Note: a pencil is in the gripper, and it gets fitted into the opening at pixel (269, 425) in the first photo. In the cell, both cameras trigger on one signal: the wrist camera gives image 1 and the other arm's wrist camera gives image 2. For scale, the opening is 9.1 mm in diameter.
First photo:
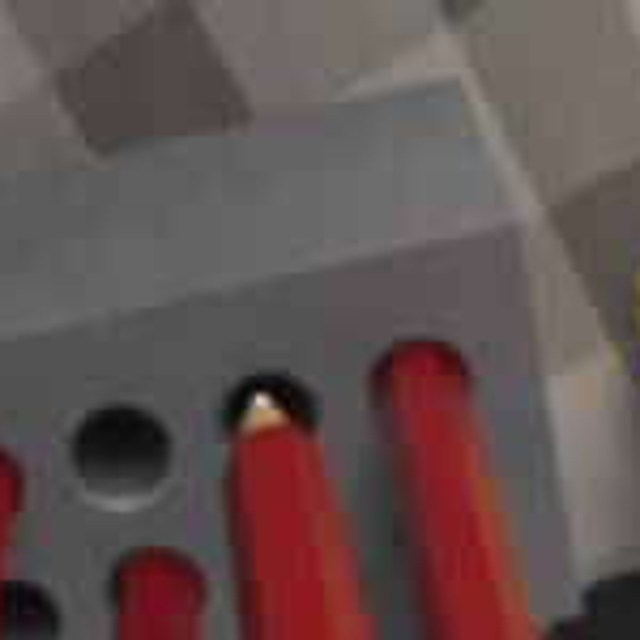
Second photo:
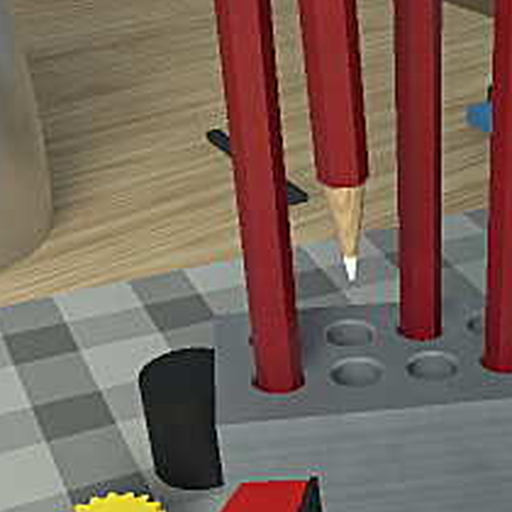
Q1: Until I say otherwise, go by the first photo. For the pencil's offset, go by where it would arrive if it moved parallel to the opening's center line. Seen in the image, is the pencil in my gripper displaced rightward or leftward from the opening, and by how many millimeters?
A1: Leftward, 1 mm
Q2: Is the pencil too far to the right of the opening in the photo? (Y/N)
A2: N
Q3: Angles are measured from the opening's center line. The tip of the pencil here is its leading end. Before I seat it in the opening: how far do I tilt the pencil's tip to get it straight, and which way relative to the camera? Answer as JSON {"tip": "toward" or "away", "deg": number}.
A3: {"tip": "toward", "deg": 1.5}
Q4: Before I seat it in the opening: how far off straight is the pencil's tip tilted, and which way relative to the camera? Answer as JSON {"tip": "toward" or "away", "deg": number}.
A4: {"tip": "away", "deg": 1.5}
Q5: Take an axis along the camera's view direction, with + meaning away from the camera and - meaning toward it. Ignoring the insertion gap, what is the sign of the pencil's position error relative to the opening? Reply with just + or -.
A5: -
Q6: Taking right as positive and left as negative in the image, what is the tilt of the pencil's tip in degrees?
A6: -1.8°
